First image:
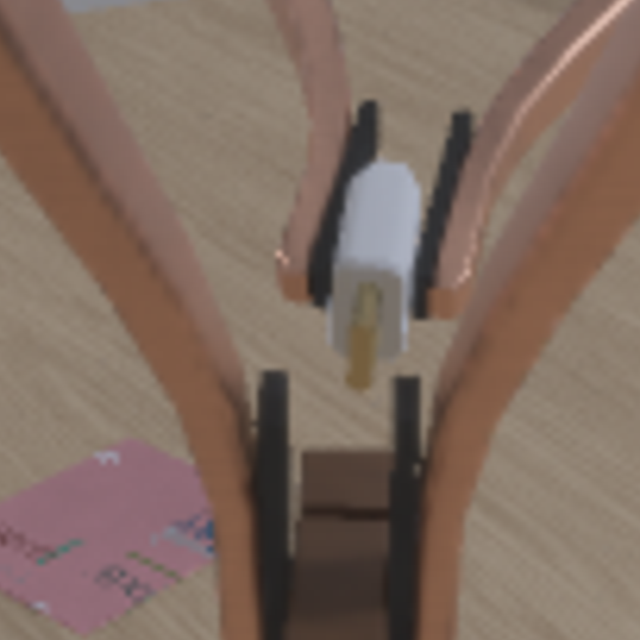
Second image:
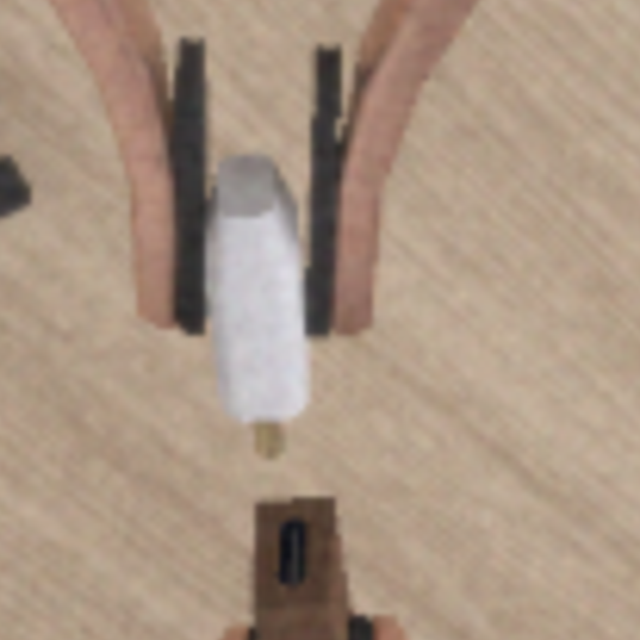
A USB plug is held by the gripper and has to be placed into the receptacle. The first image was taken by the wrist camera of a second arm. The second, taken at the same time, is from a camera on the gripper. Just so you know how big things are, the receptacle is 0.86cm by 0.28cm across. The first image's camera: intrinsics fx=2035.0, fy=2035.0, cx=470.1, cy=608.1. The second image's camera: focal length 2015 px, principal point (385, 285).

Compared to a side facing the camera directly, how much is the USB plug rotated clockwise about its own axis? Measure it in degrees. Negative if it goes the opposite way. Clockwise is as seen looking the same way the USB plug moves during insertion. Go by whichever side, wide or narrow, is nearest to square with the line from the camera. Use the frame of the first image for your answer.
6

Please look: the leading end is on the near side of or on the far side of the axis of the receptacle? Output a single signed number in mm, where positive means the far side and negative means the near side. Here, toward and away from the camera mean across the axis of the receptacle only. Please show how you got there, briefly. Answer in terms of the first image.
The first image: leading end at (360, 359), receptacle at (346, 510)
The second image: leading end at (269, 425), receptacle at (293, 551)
Let g be the gap along the axis, d the offset away from the first image's camera, and s the offset to the right in the first image
s ≈ 0.4 mm
In the first image it looks 14.2 mm out along the axis: 0.62 g - 0.78 d = 14.2
In the second image it looks 11.1 mm out along the axis: 0.66 g + 0.74 d - 0.1 s = 11.1
Solving: g = 19.7 mm, d = -2.5 mm
Answer: -2.5

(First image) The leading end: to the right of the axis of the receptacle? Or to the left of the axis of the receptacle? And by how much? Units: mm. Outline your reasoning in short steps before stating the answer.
Leading end at (360, 359), receptacle at (346, 510)
Gap along the axis ≈ 19.7 mm
Pushed straight in, it lands at (352, 487)
Its miss has a component of 4.5 px right
Scale that way ≈ 11.48 px/mm
Offset = 4.5 / 11.48 = 0.4 mm
Answer: 0.4 mm right

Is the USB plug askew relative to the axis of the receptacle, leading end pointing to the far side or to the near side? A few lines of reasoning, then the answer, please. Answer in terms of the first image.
Leading end at (360, 359)
20 mm back along its center line: (381, 237)
If it were straight, that would be at (366, 247)
The difference has a component of 11.3 px to the near side
At about 8.58 px/mm, that's 11.3 / 8.58 = 1.3 mm
Its tail end leans asin(1.3 / 20) = 4° that way, so its leading end points to the far side
Answer: Far side

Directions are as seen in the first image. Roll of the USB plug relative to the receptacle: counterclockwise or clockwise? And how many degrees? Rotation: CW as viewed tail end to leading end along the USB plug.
2° counterclockwise

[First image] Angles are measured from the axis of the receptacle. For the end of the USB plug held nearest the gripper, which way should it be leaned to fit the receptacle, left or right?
left

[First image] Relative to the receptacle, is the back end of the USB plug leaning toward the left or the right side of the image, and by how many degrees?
Toward the right side, 4 degrees
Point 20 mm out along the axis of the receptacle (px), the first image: (354, 379)
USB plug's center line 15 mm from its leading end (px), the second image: (258, 305)
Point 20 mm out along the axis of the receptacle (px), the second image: (264, 402)
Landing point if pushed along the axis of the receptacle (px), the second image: (297, 571)

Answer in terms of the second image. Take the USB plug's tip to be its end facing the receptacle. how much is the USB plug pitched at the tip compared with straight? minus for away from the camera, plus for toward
-4°

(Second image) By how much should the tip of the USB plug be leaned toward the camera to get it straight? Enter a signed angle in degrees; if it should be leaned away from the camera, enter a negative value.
4°
